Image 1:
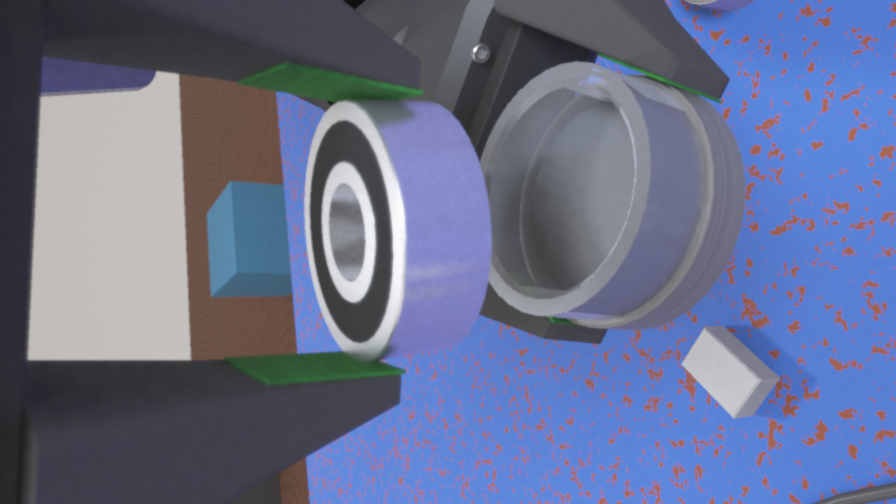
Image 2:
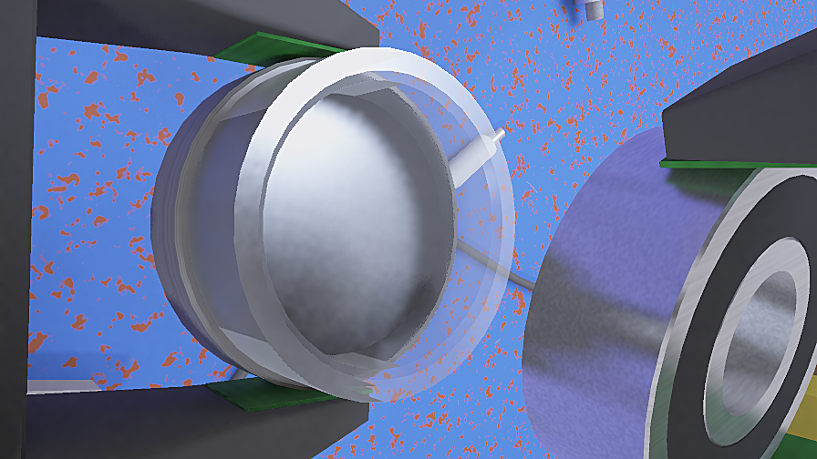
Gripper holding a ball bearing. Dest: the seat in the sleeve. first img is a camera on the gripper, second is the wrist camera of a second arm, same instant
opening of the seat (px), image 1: (548, 188)
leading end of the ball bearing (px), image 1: (424, 226)
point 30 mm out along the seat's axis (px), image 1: (421, 159)
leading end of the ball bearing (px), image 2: (639, 300)
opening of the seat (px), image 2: (398, 225)
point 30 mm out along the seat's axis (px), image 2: (573, 228)
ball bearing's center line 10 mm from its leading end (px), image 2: (724, 331)
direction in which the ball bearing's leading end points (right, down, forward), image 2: [-0.63, -0.24, 0.74]
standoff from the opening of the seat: 32 mm
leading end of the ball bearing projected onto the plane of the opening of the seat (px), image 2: (451, 280)
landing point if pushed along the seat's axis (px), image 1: (563, 249)

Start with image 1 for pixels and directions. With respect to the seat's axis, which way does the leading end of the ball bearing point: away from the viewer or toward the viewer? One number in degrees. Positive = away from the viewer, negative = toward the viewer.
-3

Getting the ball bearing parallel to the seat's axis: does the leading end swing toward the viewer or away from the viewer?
away

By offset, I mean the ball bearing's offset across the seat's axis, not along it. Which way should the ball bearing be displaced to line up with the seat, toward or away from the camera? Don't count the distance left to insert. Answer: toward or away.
away

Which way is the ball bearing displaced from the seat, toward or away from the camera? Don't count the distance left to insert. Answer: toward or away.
toward

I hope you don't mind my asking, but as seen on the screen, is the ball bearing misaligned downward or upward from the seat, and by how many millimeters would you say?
Downward, 11 mm

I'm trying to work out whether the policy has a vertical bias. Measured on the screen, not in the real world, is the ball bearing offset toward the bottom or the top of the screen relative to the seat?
Bottom

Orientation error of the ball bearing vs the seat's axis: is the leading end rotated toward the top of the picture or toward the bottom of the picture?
up

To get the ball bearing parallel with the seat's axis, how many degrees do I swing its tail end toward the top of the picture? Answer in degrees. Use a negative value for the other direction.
12
